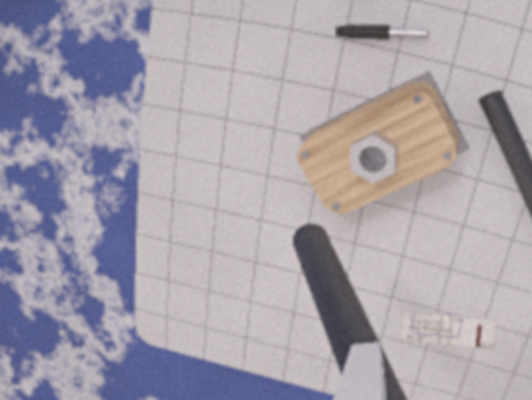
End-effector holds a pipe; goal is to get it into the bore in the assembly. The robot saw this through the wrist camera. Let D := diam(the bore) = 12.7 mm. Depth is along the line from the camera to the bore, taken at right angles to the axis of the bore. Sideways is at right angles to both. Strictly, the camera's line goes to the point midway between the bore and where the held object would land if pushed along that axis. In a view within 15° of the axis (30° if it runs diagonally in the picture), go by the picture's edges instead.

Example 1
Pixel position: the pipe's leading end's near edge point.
(317, 224)

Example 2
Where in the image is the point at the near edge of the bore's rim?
(379, 148)

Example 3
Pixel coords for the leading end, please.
(310, 239)

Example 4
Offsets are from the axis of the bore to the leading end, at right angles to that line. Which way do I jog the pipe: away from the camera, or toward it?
toward

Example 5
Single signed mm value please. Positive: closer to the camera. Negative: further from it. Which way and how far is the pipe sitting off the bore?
-3.1

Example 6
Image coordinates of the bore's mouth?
(372, 159)

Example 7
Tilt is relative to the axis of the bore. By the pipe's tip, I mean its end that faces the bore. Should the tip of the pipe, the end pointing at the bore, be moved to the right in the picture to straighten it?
Yes

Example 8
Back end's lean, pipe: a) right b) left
a

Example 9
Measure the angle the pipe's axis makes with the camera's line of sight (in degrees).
26.9°

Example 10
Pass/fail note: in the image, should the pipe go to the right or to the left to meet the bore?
To the right

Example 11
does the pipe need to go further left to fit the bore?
no

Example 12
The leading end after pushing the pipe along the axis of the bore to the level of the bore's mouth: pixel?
(360, 159)
